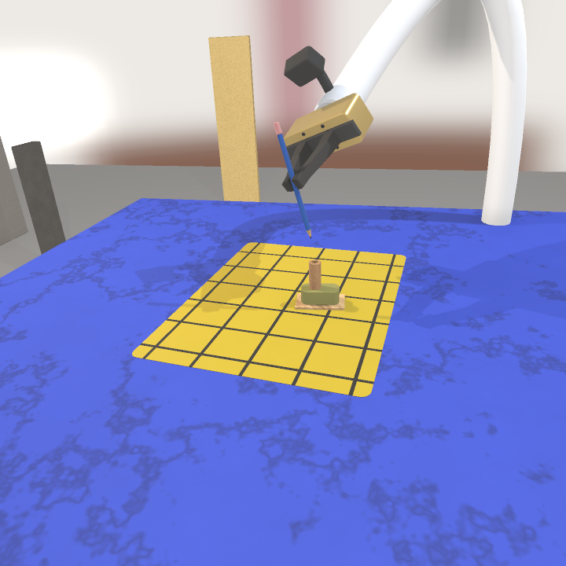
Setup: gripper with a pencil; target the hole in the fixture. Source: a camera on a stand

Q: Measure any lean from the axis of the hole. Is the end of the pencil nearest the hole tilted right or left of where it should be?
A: right

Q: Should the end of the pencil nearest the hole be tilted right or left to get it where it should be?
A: left

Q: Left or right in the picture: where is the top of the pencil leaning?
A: Left

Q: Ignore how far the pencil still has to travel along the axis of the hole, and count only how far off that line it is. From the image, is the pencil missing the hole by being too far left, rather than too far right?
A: Yes

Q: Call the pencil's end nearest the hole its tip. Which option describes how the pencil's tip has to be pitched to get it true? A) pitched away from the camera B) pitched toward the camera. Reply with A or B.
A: A
